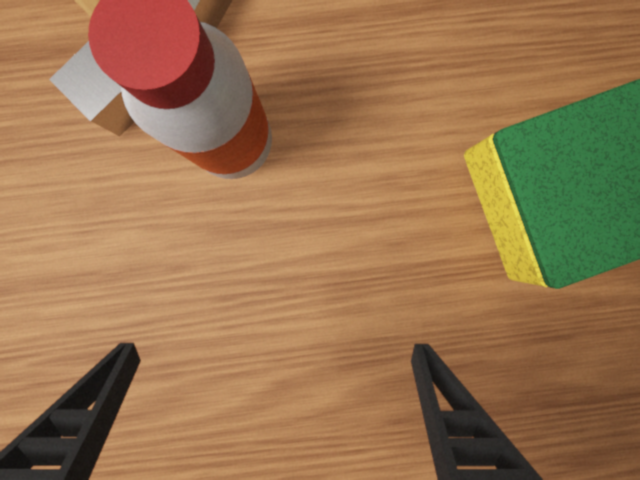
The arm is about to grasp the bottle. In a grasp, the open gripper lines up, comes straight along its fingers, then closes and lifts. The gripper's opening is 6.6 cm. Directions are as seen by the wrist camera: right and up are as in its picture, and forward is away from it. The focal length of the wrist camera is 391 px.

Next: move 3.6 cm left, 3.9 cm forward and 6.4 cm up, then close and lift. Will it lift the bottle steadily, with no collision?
No.

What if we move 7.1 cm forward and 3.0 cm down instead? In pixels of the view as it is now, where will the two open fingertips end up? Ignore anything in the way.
(216, 375) and (372, 375)

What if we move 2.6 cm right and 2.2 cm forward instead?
(260, 330) and (483, 331)
